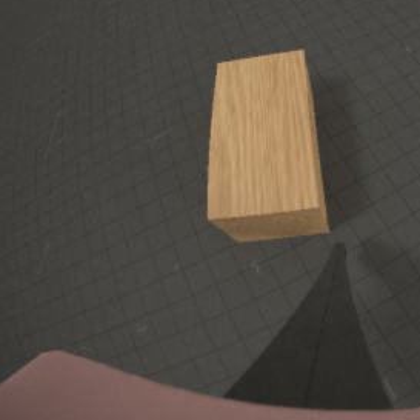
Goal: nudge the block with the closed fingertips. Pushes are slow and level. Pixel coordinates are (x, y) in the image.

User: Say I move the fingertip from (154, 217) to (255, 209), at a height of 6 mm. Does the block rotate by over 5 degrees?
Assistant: Yes
